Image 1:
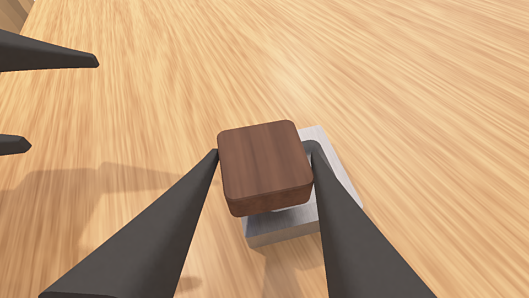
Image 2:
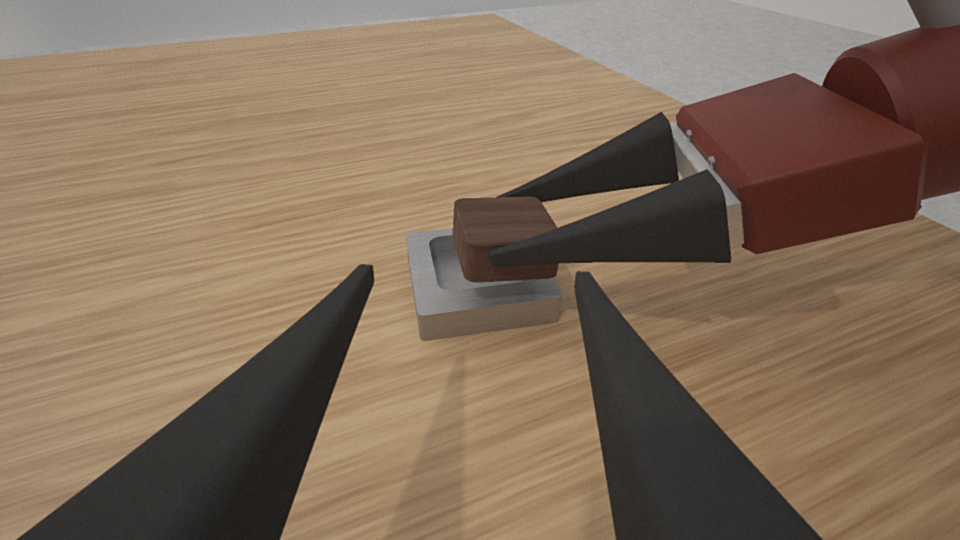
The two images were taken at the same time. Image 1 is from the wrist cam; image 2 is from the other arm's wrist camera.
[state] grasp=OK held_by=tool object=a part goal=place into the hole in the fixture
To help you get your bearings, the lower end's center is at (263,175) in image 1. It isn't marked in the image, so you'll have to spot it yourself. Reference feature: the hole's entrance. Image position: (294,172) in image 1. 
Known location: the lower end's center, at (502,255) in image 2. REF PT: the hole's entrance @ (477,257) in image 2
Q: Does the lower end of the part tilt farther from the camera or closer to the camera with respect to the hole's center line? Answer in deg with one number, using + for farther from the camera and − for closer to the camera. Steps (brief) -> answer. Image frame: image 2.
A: Lower end at (502,255)
20 mm back along its center line: (506,221)
If it were straight, that would be at (503,222)
The difference has a component of 1.6 px farther from the camera
At about 1.1 px/mm, that's 1.6 / 1.1 = 1.5 mm
Its upper end leans asin(1.5 / 20) = 4° that way, so its lower end points closer to the camera
Answer: -4
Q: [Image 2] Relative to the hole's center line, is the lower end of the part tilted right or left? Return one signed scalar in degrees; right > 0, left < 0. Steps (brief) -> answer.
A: Lower end at (502,255)
20 mm back along its center line: (506,221)
If it were straight, that would be at (503,222)
The difference has a component of 2.6 px right
At about 2.03 px/mm, that's 2.6 / 2.03 = 1.3 mm
Its upper end leans asin(1.3 / 20) = 4° that way, so its lower end points left
Answer: -4
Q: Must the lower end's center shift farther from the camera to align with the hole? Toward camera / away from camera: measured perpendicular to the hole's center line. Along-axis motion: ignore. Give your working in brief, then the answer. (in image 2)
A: Image 2: lower end at (502,255), hole at (477,257)
Image 1: lower end at (263,175), hole at (294,172)
Let g be the gap along the axis, d the offset away from image 2's camera, and s the offset to the right in image 2
s ≈ 13.3 mm
In image 2 it looks 1.4 mm out along the axis: 0.8 g + 0.6 d - 0.02 s = 1.4
In image 1 it looks -18.6 mm across the axis (right is positive): 1.0 d + 0.04 s = -18.6
Solving: g = 16.4 mm, d = -19.1 mm
Answer: Yes
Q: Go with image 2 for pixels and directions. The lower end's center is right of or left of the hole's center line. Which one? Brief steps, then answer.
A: Lower end at (502,255), hole at (477,257)
Gap along the axis ≈ 16.5 mm
Pushed straight in, it lands at (501,279)
Its miss has a component of 24.1 px right
Scale that way ≈ 1.81 px/mm
Offset = 24.1 / 1.81 = 13.3 mm
Answer: Right
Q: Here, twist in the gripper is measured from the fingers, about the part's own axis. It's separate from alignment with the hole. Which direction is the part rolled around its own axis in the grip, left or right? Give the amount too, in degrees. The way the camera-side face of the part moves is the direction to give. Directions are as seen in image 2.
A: Right, 15°
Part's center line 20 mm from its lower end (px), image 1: (262,157)
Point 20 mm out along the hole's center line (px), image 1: (293,153)
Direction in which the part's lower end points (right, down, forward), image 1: [0.03, 0.60, 0.80]
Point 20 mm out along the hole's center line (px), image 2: (477,228)
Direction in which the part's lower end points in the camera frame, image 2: [-0.07, 0.83, 0.56]
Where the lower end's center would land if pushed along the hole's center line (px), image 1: (266,190)
